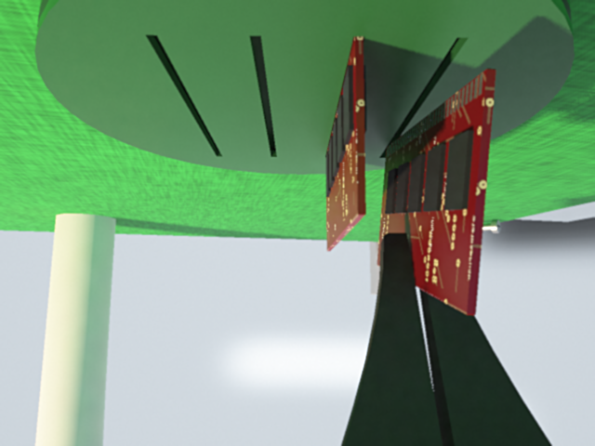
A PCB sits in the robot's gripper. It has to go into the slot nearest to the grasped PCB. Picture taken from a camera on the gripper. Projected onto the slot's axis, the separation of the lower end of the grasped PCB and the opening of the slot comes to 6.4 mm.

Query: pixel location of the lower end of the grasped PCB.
(421,121)
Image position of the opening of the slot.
(409,116)
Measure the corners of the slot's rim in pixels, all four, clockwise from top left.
(454,40), (466,41), (385,156), (379,156)
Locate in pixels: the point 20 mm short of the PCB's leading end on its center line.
(415,198)
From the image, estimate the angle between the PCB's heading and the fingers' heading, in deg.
32
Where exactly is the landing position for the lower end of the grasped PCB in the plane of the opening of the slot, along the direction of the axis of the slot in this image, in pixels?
(421,97)
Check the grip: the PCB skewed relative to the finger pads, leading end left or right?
Right
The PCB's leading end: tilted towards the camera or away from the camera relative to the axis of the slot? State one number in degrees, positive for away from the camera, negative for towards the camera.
-7
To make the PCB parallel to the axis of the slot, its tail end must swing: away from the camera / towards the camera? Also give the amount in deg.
7 deg towards
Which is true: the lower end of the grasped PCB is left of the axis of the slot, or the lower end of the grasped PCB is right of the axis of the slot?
Right
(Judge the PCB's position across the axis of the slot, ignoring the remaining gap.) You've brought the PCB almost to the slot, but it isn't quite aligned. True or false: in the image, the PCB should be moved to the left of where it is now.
True
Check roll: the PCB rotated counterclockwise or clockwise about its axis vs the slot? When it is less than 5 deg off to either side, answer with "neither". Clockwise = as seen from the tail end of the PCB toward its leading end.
neither
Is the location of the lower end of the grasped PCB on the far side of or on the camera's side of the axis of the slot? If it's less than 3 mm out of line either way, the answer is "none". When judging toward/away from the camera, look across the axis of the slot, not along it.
Camera's side
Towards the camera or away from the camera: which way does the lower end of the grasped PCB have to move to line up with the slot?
Away
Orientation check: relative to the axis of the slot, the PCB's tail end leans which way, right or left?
Left
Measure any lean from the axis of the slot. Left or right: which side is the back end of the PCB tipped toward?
Left
